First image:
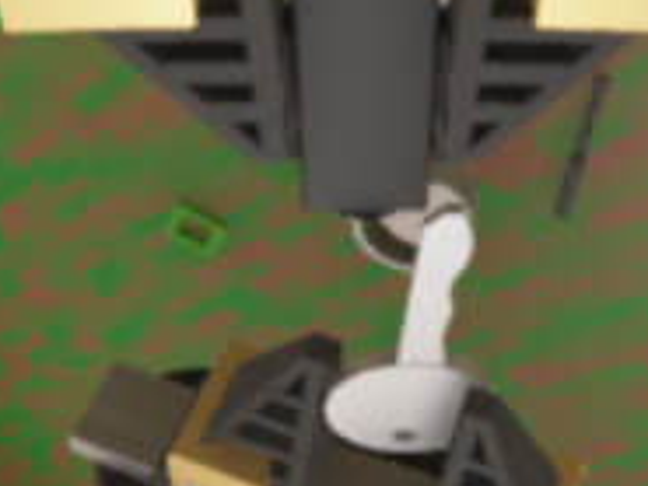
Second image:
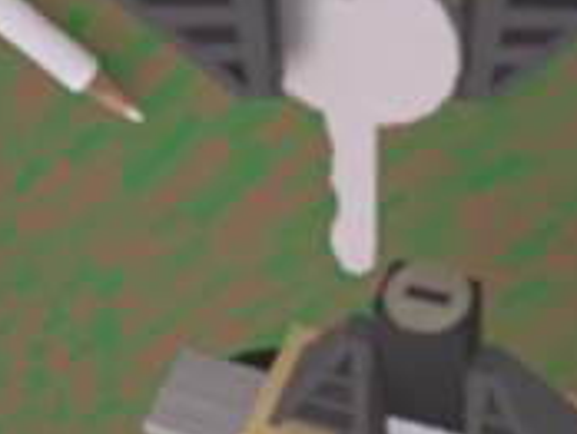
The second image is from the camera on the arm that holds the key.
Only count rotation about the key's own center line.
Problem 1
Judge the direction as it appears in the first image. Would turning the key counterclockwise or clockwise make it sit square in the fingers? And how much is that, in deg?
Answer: clockwise, 20 degrees
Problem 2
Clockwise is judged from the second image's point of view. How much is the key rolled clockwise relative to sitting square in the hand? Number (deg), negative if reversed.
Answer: +20
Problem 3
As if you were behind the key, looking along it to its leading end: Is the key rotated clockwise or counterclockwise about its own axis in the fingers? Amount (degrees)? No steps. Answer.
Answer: clockwise, 20 degrees
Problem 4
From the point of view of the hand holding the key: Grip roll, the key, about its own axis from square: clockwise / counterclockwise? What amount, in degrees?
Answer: clockwise, 20 degrees
